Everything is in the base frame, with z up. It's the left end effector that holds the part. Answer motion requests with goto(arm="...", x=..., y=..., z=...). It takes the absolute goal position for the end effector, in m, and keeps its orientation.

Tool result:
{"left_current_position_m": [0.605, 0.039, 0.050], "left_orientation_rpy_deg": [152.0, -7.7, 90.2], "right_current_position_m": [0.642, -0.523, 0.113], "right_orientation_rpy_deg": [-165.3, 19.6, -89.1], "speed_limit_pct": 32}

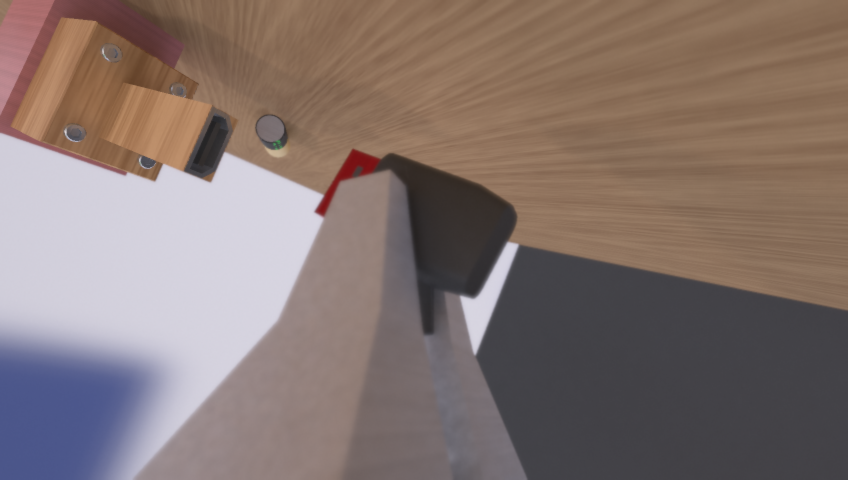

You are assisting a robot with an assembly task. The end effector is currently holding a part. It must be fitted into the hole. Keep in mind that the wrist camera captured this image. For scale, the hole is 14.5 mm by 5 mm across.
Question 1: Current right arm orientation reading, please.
[-165.3, 19.6, -89.1]
